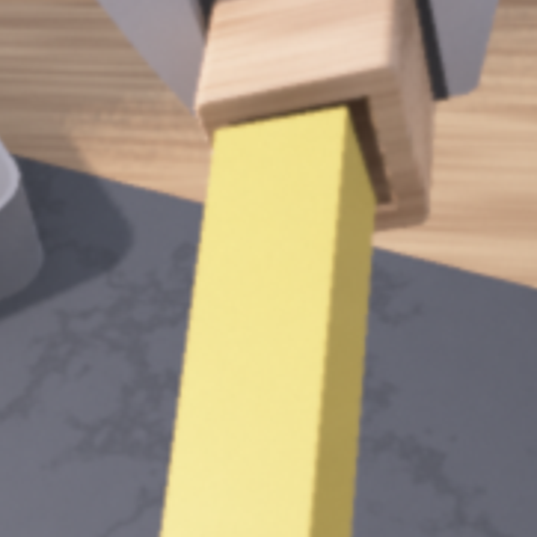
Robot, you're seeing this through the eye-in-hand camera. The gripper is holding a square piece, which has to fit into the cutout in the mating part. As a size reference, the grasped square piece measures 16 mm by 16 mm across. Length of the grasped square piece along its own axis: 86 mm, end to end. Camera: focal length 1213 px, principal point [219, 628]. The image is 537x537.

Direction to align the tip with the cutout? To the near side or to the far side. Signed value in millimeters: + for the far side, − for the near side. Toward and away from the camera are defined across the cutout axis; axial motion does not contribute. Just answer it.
3
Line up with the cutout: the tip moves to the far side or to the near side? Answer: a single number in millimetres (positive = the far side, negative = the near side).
3
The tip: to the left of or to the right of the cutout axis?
left
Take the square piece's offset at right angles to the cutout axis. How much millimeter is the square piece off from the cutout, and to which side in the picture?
2 mm to the left
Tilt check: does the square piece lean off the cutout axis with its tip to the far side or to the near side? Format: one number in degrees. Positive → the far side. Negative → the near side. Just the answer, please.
-7.4
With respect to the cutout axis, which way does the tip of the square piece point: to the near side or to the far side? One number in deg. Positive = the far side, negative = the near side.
-7.4
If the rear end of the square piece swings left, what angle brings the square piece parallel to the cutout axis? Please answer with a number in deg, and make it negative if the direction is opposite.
1.3
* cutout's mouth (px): [315, 166]
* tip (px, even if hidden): [298, 162]
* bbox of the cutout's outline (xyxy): [233, 99, 393, 226]
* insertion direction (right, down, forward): [0.12, -0.87, 0.47]
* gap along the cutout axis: 3 mm
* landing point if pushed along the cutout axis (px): [300, 145]
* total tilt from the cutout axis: 7.6 degrees
